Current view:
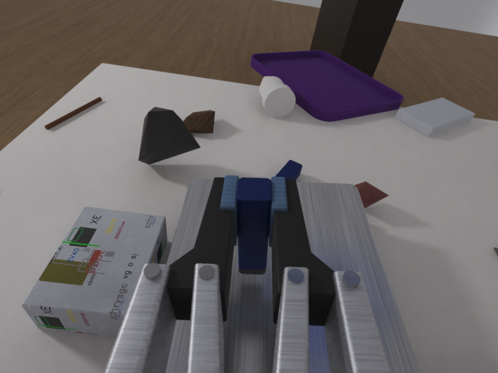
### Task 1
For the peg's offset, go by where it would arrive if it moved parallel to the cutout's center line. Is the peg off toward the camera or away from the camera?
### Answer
toward the camera
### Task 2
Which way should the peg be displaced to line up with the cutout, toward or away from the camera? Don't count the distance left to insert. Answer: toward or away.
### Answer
away
